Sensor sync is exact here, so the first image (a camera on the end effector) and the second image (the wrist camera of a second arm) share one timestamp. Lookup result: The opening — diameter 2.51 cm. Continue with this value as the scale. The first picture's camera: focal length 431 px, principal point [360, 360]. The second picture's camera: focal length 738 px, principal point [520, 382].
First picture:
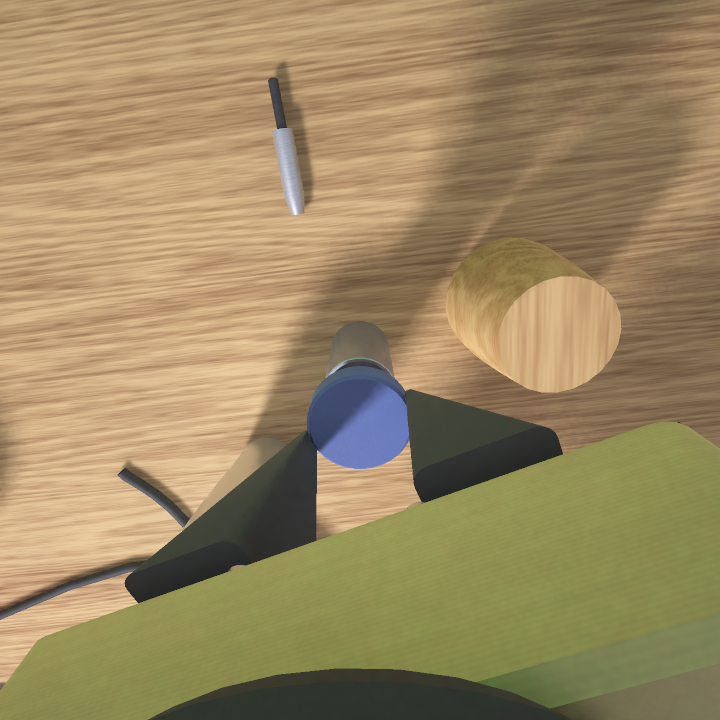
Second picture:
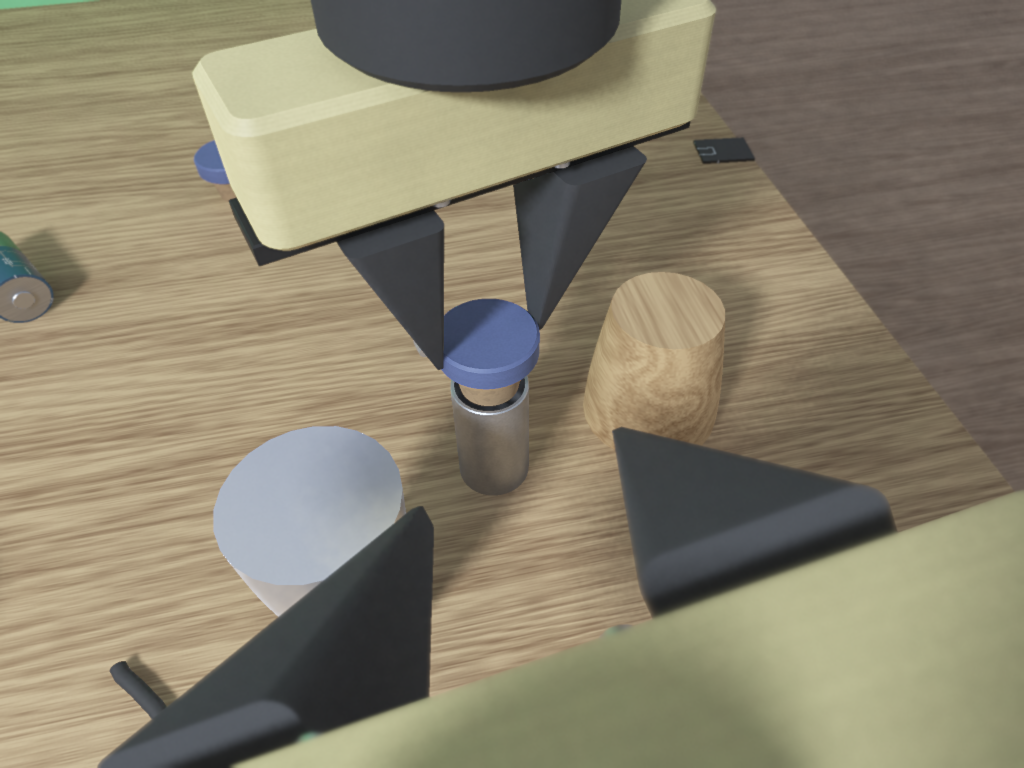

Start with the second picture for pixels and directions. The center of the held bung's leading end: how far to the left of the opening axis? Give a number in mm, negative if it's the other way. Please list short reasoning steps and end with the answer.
Leading end at [489, 383], opening at [489, 383]
Gap along the axis ≈ 0.1 mm
Pushed straight in, it lands at [489, 383]
Its miss has a component of 0.1 px to the left
Scale that way ≈ 2.84 px/mm
Offset = 0.1 / 2.84 = 0.0 mm
=> 0.0
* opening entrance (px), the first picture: [360, 392]
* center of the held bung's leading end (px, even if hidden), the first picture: [360, 392]
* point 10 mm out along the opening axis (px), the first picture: [360, 404]
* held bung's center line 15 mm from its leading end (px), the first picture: [360, 410]
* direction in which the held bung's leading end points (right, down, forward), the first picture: [0.00, -0.35, 0.94]
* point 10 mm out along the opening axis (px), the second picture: [488, 364]
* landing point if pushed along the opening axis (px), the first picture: [360, 392]
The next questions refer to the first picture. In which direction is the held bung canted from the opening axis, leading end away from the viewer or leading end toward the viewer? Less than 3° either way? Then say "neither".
neither
